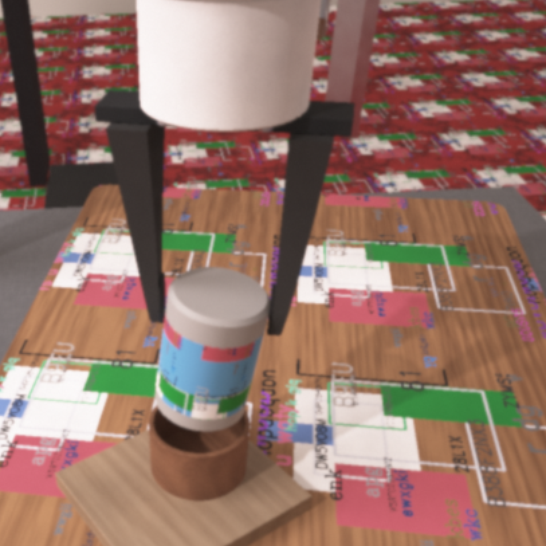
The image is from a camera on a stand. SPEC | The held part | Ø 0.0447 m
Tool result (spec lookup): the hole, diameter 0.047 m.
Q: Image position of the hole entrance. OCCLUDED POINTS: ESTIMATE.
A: (199, 420)
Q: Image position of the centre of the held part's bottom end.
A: (199, 402)
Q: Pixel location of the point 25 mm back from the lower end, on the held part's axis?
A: (207, 362)
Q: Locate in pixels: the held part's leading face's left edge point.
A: (158, 397)
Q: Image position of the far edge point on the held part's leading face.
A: (200, 376)
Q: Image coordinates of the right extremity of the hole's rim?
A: (245, 421)
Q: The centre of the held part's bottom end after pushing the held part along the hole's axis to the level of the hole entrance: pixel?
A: (199, 423)
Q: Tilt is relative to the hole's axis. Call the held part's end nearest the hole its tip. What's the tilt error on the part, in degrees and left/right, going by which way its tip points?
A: 7.3° left
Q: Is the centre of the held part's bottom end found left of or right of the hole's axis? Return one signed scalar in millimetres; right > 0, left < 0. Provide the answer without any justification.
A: 0
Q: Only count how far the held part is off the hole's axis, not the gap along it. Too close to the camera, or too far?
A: Too close.
